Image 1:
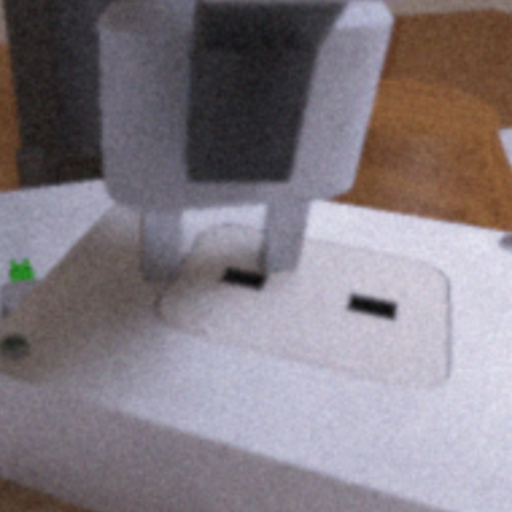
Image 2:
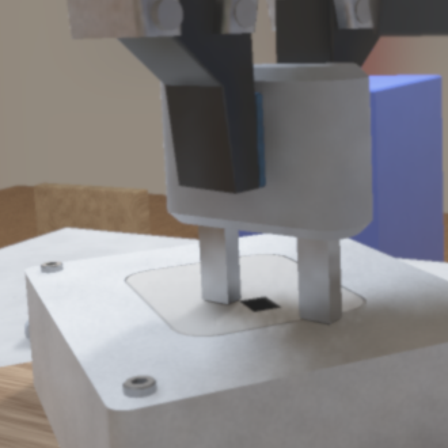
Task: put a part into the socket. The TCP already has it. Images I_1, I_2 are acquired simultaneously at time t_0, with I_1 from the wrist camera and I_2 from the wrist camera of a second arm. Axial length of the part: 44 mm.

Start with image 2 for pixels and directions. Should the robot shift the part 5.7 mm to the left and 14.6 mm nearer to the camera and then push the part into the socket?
No. That move goes the wrong way. Turn the part 31 degrees clockwise, as seen from its rear end. Shift the part 5.7 mm to the left and 14.6 mm further from the camera. Then push it straight in.
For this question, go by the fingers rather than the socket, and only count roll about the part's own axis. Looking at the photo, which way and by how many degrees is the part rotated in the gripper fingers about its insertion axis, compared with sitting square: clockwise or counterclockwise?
counterclockwise, 8°
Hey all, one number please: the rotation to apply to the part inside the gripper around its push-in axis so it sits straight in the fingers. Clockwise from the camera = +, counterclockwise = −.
8°
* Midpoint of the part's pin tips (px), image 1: [219, 271]
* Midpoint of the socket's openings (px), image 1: [306, 291]
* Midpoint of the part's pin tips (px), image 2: [269, 310]
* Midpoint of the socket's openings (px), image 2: [238, 288]
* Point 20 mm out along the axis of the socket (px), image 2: [233, 188]
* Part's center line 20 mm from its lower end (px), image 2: [264, 201]
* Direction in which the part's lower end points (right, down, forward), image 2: [0.04, 0.99, 0.13]
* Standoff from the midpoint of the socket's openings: 0.2 mm
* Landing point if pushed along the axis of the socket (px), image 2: [269, 311]
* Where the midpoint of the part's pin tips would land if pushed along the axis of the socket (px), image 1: [219, 272]
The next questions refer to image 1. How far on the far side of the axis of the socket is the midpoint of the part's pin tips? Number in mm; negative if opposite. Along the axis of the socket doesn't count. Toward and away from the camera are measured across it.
2.2
